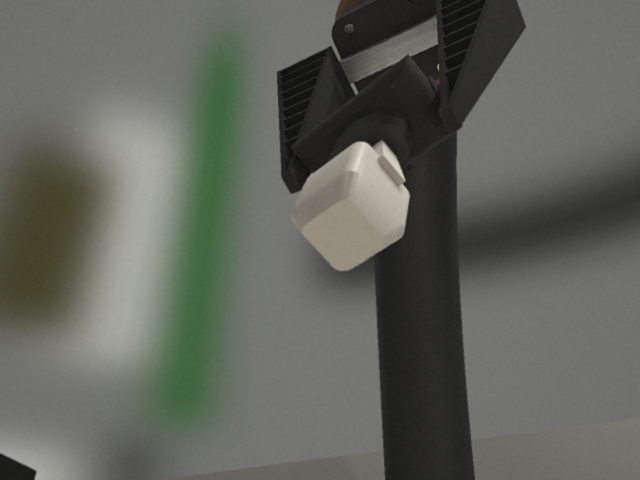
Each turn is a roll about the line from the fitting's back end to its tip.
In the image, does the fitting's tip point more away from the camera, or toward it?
toward
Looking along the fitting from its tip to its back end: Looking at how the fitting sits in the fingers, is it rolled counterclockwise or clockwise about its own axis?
counterclockwise
